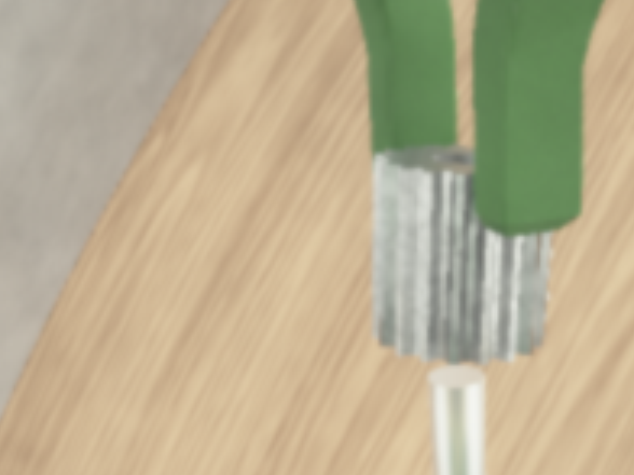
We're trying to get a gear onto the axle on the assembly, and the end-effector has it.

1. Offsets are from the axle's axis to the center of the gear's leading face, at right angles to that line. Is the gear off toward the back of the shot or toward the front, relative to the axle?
Toward the front
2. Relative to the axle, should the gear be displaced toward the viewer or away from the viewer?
Away from the viewer
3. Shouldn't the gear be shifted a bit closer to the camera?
No
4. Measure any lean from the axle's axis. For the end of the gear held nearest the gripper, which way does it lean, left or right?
right
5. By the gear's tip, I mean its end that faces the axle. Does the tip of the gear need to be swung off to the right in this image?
Yes.
